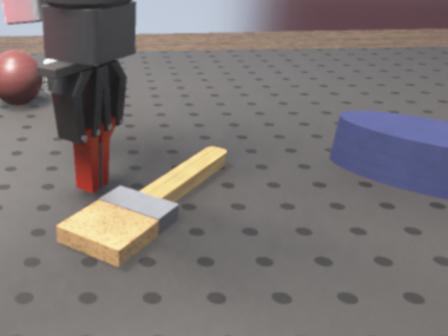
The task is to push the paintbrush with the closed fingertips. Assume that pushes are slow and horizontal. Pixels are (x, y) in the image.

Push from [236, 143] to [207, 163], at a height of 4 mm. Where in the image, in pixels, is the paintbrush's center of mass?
[148, 202]

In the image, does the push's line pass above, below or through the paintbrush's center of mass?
Through it

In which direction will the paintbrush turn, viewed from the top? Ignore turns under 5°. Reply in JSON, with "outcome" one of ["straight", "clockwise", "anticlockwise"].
{"outcome": "straight"}
